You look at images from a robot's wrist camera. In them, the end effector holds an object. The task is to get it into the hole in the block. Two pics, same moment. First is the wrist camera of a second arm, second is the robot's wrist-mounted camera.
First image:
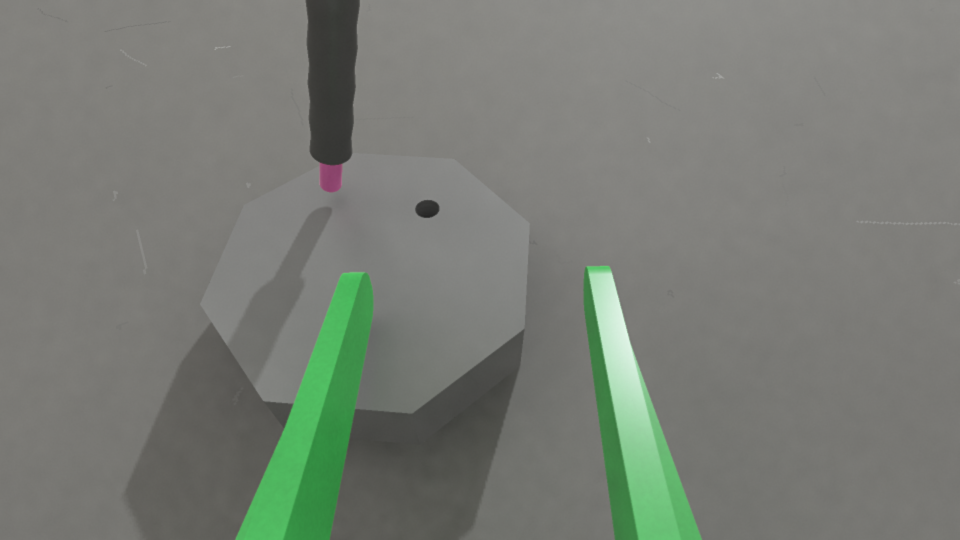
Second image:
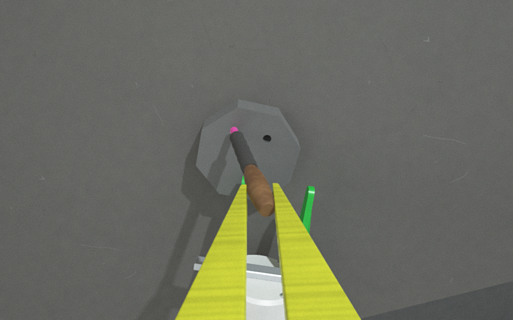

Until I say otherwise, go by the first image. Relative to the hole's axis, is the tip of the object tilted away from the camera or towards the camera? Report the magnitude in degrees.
Away, 3°
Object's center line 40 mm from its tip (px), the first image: (332, 49)
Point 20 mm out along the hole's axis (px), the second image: (268, 151)
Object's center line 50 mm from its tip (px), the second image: (248, 165)
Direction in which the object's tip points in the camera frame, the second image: [-0.23, -0.49, 0.84]
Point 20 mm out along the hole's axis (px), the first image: (420, 150)
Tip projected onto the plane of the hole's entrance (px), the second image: (233, 128)

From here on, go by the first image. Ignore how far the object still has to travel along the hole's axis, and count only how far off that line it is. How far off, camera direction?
11 mm too far from the camera.
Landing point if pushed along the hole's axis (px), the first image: (333, 194)
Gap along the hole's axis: 0.4 cm
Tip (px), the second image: (233, 130)

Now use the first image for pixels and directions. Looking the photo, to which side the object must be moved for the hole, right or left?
Right

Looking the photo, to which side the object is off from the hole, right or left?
Left

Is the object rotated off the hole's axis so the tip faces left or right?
Left
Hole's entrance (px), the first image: (427, 208)
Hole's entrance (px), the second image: (267, 138)
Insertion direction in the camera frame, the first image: [0.00, 0.59, 0.81]
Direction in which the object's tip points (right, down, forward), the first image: [-0.21, 0.57, 0.79]
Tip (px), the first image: (330, 184)
